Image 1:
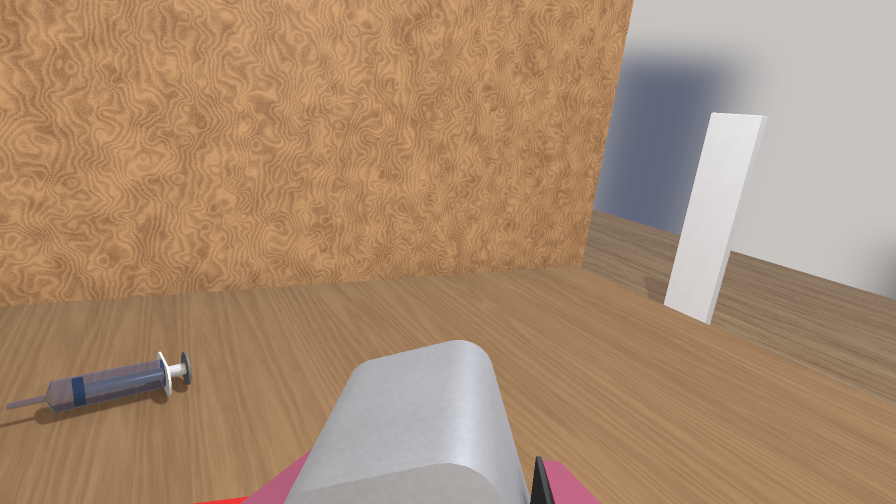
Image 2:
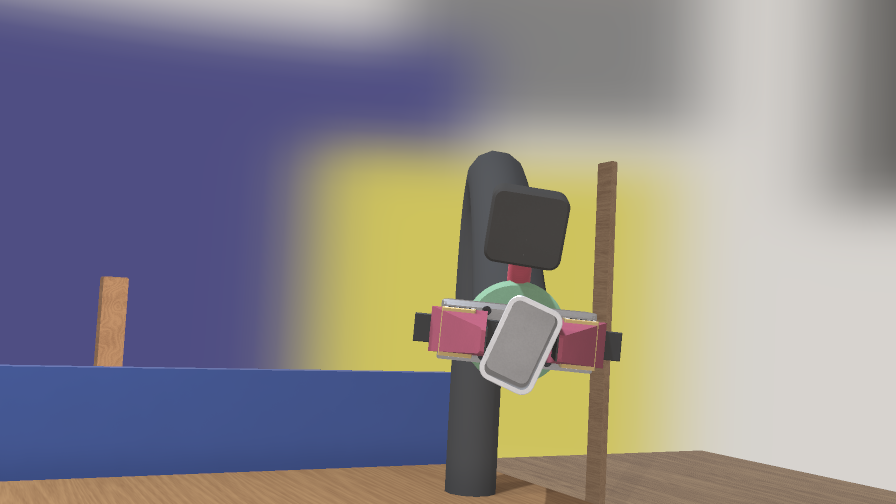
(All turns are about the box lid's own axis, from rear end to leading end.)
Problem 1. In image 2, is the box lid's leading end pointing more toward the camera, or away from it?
toward
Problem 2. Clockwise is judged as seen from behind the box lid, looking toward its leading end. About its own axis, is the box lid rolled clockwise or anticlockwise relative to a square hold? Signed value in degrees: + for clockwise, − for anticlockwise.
-19.7
